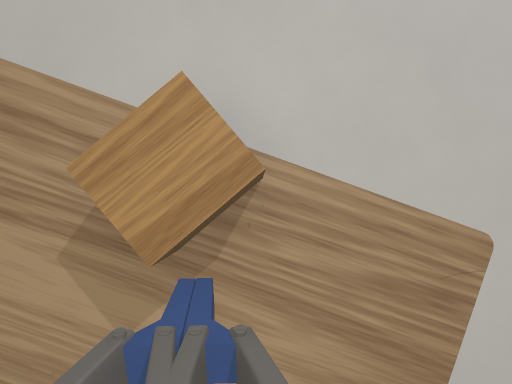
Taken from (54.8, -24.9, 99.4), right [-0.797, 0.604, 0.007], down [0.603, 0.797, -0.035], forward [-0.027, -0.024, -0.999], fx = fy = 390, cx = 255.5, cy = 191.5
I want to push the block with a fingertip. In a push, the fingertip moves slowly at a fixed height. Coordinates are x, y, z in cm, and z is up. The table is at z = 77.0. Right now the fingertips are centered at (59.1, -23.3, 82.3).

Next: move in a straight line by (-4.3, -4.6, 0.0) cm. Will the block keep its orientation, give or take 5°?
No
